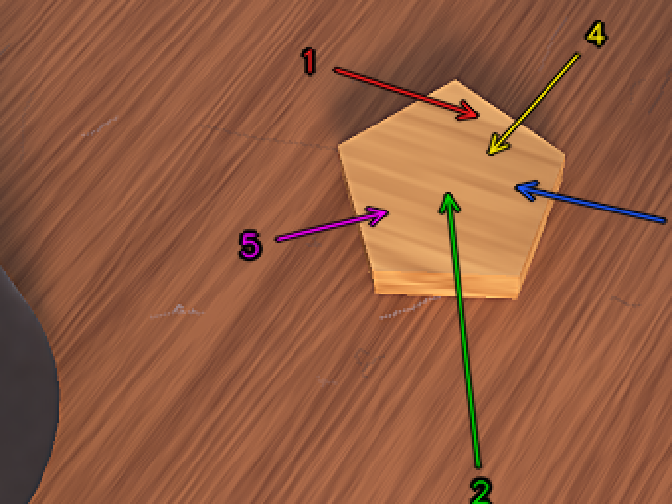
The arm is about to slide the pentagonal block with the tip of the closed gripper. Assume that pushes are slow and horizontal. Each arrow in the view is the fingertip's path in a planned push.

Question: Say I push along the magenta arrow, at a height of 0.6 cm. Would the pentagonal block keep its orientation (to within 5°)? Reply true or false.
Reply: true
